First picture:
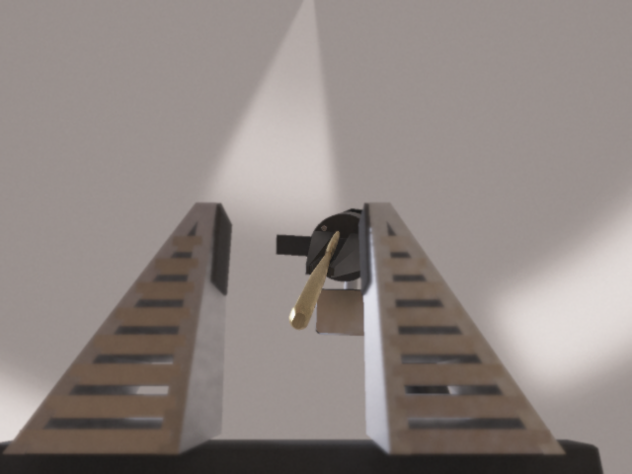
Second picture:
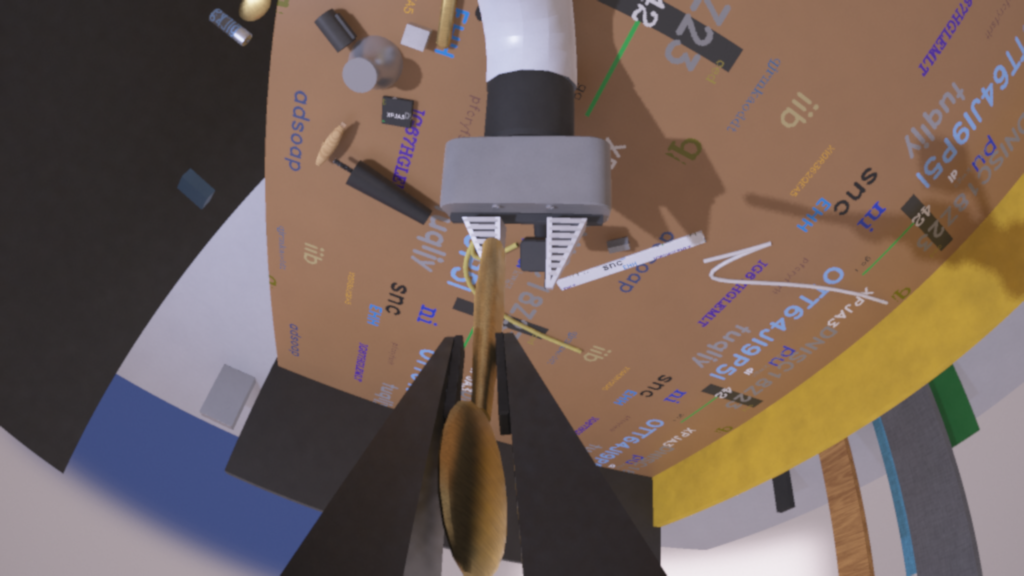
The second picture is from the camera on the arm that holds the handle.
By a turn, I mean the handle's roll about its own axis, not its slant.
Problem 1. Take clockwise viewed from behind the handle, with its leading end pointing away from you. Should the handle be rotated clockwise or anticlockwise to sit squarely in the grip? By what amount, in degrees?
clockwise, 20 degrees

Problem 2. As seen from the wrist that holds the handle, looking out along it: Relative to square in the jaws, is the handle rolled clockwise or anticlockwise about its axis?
anticlockwise

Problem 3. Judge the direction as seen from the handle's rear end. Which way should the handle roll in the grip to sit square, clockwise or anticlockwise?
clockwise

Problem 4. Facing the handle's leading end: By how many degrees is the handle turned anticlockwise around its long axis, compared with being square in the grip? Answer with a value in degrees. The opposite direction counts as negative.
-20
